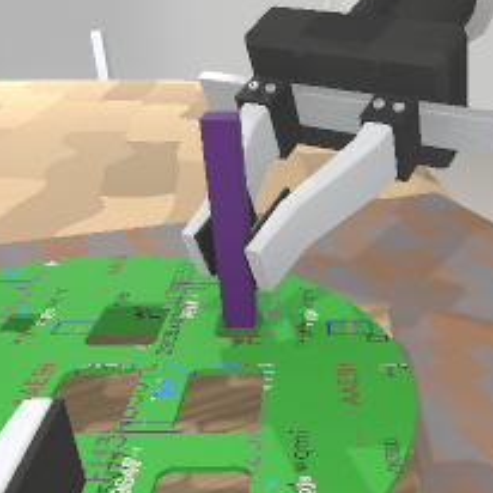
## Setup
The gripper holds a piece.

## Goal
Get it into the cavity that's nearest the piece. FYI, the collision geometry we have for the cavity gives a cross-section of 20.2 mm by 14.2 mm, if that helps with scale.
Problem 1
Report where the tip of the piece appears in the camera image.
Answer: [241, 318]
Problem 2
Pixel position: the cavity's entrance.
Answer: [238, 323]
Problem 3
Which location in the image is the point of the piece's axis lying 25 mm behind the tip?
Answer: [234, 252]
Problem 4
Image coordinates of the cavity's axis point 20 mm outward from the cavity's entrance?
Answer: [234, 271]
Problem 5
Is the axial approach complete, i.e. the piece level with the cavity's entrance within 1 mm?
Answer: Yes
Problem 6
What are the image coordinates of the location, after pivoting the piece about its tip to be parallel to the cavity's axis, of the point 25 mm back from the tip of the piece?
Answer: [236, 253]
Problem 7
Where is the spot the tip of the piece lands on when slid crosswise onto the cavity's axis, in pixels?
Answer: [238, 321]
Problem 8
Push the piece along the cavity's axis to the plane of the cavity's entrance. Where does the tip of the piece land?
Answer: [241, 319]
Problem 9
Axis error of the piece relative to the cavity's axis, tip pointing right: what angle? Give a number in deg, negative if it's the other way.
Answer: 1.2
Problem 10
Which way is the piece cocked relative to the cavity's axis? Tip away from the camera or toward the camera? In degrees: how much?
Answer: 1.9 deg toward
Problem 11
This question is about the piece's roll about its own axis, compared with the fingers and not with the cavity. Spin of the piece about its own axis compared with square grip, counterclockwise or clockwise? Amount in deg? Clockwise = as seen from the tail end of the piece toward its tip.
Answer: 30.1 deg counterclockwise
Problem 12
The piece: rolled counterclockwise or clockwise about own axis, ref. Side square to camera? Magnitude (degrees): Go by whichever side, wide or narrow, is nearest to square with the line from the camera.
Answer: 7.1 deg clockwise
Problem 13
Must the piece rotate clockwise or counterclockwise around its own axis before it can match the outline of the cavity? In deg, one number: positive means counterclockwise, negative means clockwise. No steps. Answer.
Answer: -1.4
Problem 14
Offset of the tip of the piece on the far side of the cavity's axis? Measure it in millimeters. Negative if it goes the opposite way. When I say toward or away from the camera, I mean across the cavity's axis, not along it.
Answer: 2.8
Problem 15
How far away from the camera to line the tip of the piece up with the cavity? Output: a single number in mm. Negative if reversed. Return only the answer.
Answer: -2.8
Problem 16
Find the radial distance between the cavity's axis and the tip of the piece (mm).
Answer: 3.0
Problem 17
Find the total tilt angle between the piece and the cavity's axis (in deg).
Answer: 2.3
